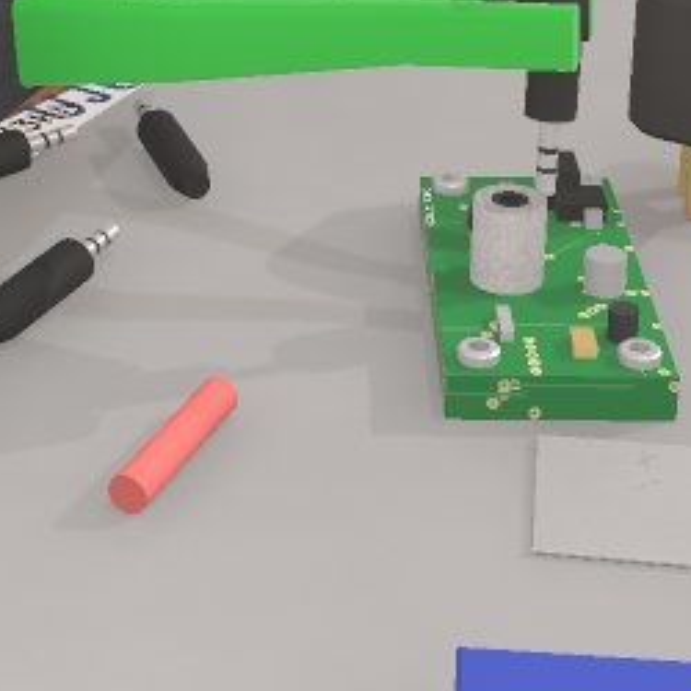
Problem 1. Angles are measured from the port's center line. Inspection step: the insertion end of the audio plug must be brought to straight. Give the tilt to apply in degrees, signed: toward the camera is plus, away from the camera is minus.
-6°
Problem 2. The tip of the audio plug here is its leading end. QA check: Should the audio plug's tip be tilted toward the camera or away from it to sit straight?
The tip should be tilted 6° away from the camera.
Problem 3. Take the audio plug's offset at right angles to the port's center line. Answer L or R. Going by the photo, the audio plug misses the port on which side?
R
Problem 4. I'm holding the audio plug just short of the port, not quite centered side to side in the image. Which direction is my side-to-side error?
Rightward.
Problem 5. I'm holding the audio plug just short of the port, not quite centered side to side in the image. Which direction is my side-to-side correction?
Leftward.
